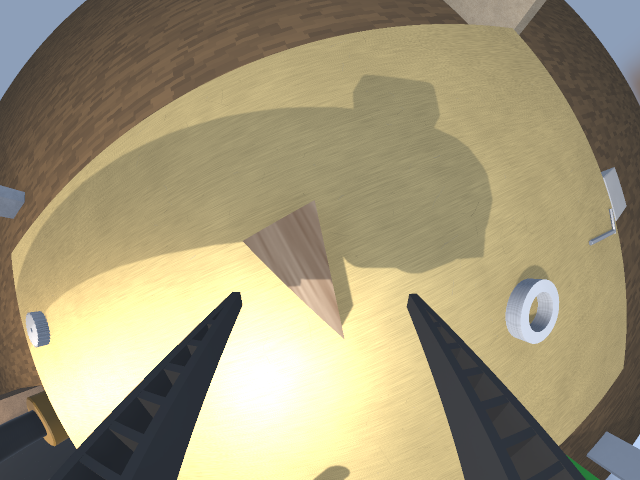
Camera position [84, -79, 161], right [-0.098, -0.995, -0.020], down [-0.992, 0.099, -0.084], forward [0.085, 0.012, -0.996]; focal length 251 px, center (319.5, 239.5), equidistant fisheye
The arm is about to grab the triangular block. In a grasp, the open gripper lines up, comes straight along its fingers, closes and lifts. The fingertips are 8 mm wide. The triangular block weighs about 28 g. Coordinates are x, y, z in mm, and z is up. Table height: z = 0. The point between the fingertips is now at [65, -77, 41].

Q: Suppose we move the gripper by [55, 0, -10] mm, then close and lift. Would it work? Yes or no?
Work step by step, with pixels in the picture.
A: Open fingertips: [240, 196] and [390, 196]
Their height above the table: 31 mm
Way in: clear.
Between the pads: nothing. They close 3 mm short of it.
Answer: No

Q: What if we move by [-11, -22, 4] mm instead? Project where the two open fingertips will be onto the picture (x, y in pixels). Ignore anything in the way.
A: [286, 320] and [451, 316]
